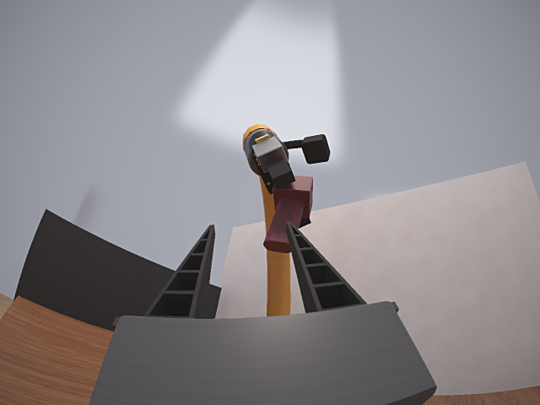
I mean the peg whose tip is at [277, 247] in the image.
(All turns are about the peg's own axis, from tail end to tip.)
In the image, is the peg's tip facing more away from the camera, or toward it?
Toward
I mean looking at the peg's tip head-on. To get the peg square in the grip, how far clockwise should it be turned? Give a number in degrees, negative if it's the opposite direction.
-17
